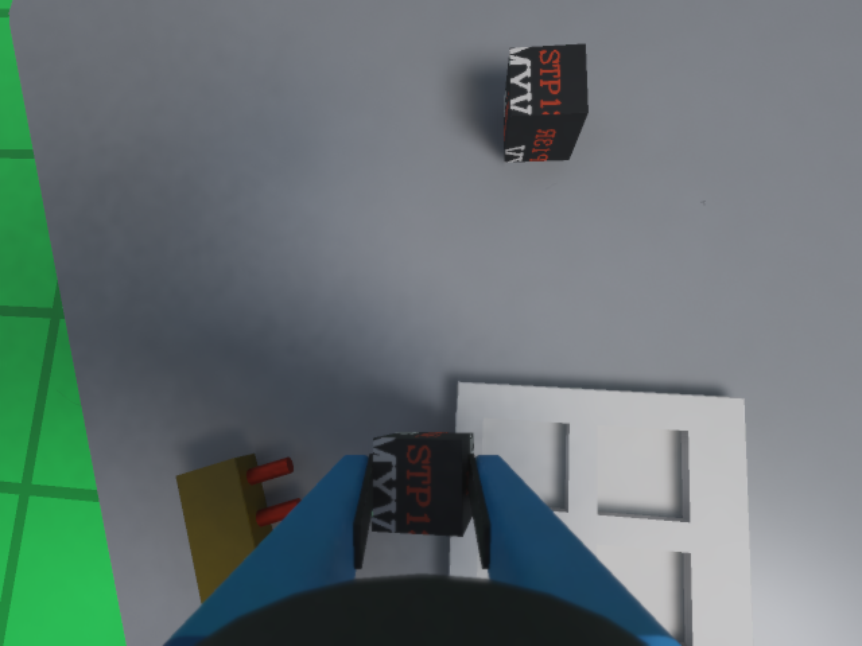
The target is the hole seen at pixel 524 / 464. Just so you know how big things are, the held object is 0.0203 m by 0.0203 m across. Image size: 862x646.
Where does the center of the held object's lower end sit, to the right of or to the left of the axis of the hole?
Left
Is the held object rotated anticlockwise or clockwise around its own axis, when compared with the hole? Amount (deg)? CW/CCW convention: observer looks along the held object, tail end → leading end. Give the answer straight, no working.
3° anticlockwise
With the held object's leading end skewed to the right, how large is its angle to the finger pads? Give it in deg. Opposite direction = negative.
12
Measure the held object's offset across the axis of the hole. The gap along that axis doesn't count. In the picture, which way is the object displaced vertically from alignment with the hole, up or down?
Down
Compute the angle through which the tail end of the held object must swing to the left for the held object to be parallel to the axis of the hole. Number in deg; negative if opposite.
-6
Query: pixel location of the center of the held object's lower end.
[436, 470]
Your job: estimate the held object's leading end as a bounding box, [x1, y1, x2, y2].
[400, 431, 474, 511]
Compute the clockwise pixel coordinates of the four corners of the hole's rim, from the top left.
[483, 417], [569, 423], [568, 512], [479, 505]
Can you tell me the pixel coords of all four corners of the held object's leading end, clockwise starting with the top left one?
[401, 431], [473, 432], [474, 511], [400, 507]
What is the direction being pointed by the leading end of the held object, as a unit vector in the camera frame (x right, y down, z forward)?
[0.21, 0.15, 0.97]
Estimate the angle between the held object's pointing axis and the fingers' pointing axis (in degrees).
23
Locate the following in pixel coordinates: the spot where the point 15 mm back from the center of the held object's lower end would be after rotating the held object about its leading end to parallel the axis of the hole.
[432, 479]
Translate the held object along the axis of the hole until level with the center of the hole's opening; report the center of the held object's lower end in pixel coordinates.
[438, 467]
